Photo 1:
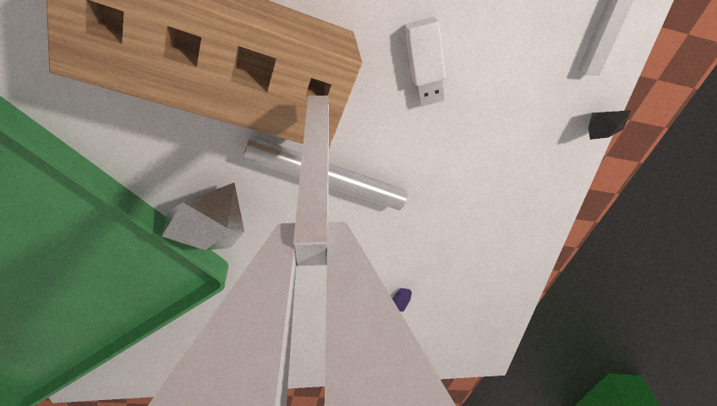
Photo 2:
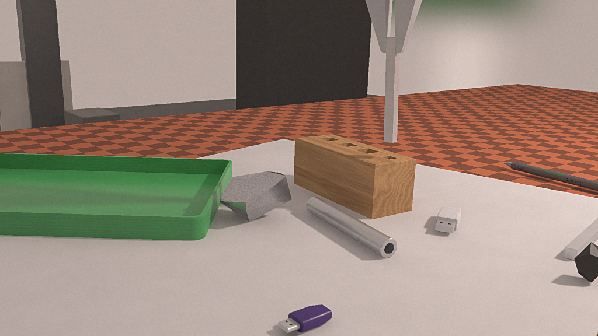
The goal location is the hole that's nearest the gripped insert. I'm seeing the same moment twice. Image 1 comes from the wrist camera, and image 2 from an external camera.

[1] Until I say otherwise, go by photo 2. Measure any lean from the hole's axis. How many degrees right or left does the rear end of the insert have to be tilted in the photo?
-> 2.4° right.
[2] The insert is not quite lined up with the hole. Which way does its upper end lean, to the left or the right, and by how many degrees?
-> To the left, 2.4°
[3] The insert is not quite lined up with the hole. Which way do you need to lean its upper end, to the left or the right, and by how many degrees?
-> To the right, 2.4°
